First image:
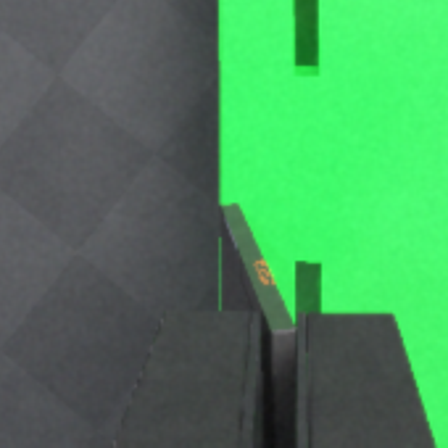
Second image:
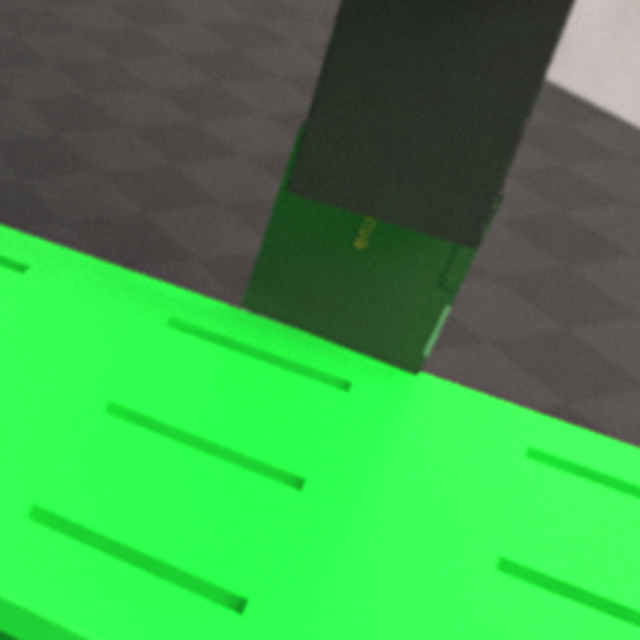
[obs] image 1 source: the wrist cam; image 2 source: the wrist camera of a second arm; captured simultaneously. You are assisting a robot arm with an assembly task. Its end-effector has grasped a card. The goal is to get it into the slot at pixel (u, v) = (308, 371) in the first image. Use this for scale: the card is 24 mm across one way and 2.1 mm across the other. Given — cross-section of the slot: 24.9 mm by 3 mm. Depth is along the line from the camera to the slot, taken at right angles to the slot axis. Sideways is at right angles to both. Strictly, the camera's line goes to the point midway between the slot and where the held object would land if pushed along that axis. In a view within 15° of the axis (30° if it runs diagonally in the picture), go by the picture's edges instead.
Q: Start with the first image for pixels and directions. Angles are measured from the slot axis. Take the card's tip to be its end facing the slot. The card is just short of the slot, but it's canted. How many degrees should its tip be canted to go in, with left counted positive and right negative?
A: -12°
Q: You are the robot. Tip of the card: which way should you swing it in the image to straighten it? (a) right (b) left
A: a
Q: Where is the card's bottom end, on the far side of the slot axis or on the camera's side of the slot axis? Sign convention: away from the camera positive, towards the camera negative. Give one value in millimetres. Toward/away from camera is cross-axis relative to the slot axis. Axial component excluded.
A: -6.6
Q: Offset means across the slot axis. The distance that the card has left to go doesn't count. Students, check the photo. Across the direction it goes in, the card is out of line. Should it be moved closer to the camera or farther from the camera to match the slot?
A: Farther
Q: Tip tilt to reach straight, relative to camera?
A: 4° toward the camera.
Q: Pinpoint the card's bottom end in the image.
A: (230, 311)
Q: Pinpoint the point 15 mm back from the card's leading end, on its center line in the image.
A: (251, 378)
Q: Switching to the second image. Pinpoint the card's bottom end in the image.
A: (328, 337)
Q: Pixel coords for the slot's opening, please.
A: (256, 353)
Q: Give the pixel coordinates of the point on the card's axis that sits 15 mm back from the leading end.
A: (360, 257)
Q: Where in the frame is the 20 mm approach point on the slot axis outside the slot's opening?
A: (295, 225)
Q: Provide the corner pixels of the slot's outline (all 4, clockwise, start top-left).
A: (170, 316), (354, 382), (348, 393), (163, 325)
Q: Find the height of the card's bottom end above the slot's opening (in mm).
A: 1.0
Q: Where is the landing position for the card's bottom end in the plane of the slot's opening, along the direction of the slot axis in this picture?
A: (326, 343)
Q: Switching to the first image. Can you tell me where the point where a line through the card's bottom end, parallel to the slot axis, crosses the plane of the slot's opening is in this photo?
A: (230, 307)
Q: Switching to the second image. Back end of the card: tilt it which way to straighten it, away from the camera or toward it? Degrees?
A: Away from the camera, 12°
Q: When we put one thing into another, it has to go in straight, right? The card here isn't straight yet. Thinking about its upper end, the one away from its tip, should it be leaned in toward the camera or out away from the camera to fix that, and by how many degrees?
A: Out away from the camera, 12 degrees.
